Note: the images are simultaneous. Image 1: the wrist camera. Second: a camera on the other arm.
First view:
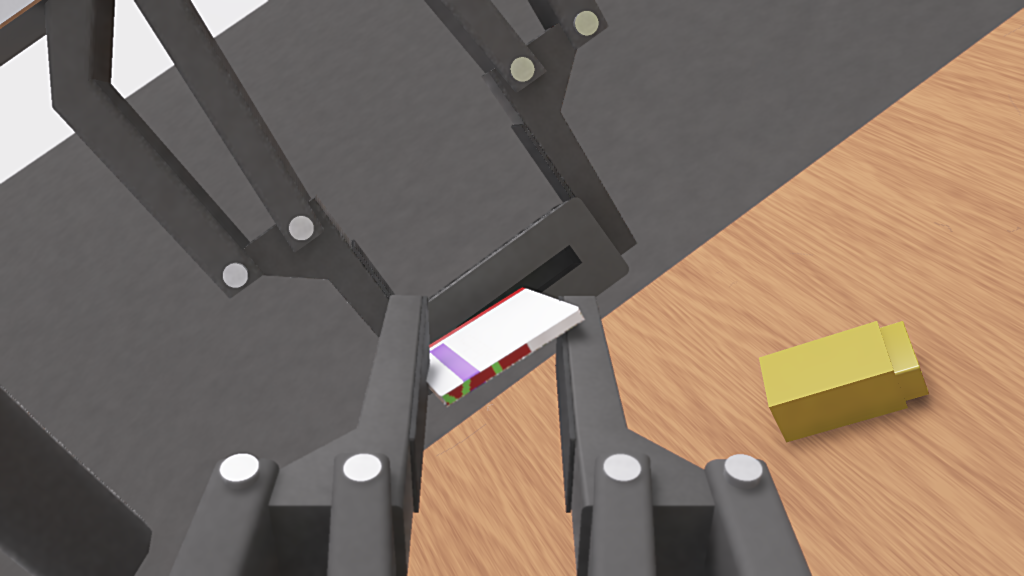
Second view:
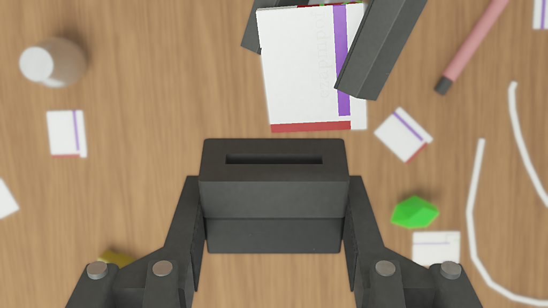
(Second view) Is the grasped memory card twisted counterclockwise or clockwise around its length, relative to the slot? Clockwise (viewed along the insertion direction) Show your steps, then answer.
Across its leading end, its midline runs from (271, 131) to (366, 127)
Matched to the slot, that would run from (271, 133) to (365, 125)
So it's rolled about 5° clockwise
Final answer: clockwise

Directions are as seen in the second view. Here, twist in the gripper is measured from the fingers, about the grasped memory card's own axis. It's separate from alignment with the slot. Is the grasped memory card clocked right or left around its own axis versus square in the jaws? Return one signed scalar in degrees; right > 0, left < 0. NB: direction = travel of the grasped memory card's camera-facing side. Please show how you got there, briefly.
Across its leading end, its midline runs from (271, 131) to (366, 127)
Square in the fingers, that would run from (280, 119) to (360, 139)
So it's rolled about 30° right
Final answer: 30

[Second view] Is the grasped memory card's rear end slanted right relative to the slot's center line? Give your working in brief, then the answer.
Leading end at (318, 129)
30 mm back along its center line: (309, 14)
If it were straight, that would be at (325, 22)
The difference has a component of 15.5 px left
At about 4.5 px/mm, that's 15.5 / 4.5 = 3.4 mm
Its rear end leans asin(3.4 / 30) = 7° that way, so its leading end points right
Final answer: no

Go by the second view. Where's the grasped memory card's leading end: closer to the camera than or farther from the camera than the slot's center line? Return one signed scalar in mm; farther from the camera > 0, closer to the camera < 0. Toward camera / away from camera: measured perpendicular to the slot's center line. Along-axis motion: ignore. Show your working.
Leading end at (318, 129), slot at (273, 158)
Gap along the axis ≈ 11.4 mm
Pushed straight in, it lands at (316, 162)
Its miss has a component of 2.3 px closer to the camera
Scale that way ≈ 2.5 px/mm
Offset = 2.3 / 2.5 = 0.9 mm
Final answer: -0.9

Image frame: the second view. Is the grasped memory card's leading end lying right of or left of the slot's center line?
right

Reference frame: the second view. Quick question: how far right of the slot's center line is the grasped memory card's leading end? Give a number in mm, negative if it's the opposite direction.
11.4

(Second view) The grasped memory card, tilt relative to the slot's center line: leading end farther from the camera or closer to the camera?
closer

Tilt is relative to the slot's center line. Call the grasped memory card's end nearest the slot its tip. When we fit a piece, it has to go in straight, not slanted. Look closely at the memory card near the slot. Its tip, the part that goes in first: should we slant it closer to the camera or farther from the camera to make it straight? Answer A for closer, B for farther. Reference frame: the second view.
B
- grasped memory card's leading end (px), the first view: (467, 328)
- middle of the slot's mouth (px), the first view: (519, 294)
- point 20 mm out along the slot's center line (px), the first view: (528, 298)
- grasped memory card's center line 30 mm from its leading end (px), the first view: (510, 354)
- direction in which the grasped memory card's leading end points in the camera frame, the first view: [-0.25, -0.09, 0.96]
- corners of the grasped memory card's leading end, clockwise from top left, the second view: (272, 129), (366, 125), (366, 129), (271, 133)
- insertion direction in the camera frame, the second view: [0.00, 0.75, 0.66]
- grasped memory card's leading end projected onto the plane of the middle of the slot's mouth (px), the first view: (465, 324)
